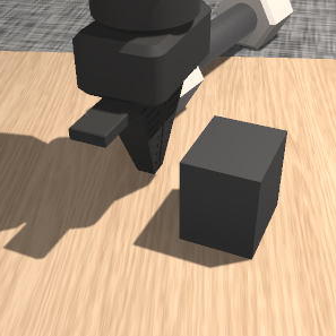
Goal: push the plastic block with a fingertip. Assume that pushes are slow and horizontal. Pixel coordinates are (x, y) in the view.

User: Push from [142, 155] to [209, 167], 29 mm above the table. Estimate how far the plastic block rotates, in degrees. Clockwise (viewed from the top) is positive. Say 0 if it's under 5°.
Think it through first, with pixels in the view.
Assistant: In the view, it goes mostly right.
The center of mass is at [232, 185]. Projected to the push's height, it's at [233, 172].
The push's line passes through the center of mass.
Pushing right, through the center of mass, slides it with almost no turn.
Answer: 0
